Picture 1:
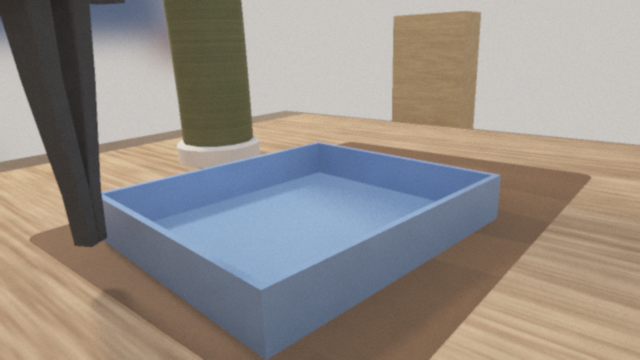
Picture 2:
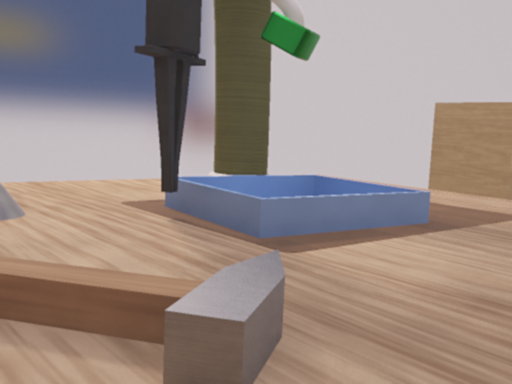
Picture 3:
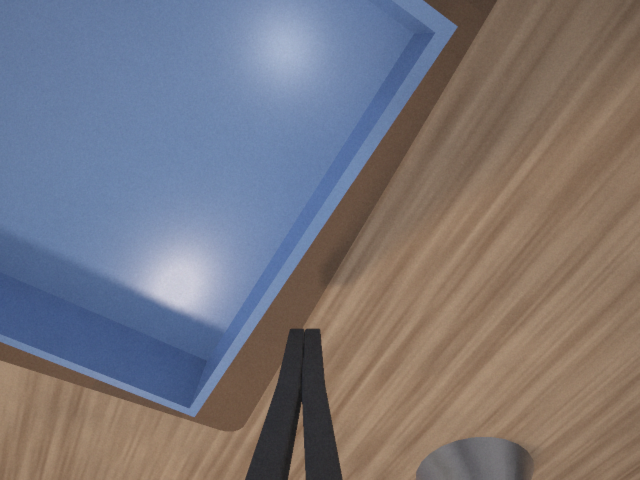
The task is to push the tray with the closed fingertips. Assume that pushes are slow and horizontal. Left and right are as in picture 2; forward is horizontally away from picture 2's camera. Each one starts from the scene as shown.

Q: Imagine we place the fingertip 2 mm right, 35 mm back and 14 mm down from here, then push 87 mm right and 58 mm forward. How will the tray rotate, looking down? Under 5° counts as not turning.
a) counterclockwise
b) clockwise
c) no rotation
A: c

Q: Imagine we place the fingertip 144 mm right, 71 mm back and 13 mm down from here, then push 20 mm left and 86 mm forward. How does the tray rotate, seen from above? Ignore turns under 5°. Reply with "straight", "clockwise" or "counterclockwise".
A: straight

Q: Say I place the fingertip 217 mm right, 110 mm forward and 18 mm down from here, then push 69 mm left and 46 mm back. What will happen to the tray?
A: It slides along with almost no turn.
